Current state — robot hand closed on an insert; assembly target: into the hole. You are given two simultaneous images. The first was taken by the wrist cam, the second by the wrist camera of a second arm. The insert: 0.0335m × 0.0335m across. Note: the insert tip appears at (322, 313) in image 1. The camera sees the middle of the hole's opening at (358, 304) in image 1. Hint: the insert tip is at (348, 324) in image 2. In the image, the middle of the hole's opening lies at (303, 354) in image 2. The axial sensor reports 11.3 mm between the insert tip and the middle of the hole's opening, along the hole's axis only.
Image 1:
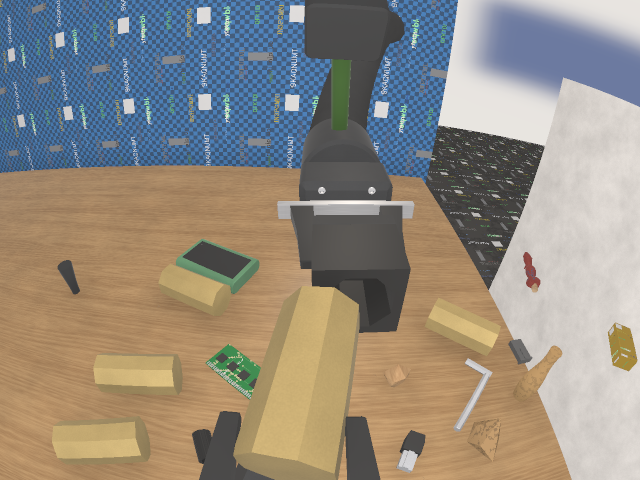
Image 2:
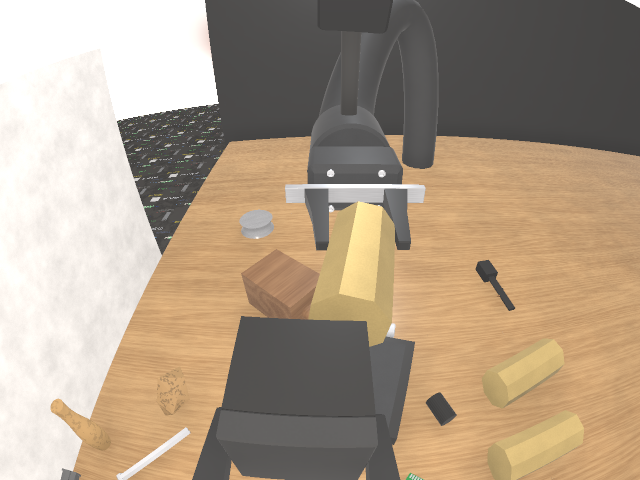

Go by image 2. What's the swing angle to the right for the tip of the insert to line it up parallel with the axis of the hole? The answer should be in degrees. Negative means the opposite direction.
10
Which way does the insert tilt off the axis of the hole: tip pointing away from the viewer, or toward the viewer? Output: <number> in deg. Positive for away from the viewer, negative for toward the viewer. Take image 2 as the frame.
-1
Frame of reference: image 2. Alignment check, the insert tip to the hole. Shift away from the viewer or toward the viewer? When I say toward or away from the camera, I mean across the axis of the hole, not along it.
away
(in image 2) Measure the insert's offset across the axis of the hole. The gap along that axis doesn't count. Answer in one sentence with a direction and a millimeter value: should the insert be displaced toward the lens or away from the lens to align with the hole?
It should be displaced 6 mm away from the lens.
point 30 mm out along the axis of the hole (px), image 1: (364, 354)
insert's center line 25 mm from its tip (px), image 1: (311, 358)
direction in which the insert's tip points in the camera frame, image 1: [0.17, -0.58, 0.80]
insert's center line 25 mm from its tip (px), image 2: (355, 284)
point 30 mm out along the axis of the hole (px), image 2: (306, 301)
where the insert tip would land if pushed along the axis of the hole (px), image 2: (349, 346)
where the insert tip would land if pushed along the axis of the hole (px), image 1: (321, 295)
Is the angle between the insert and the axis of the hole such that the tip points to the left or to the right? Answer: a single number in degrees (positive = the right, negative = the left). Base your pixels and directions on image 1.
10
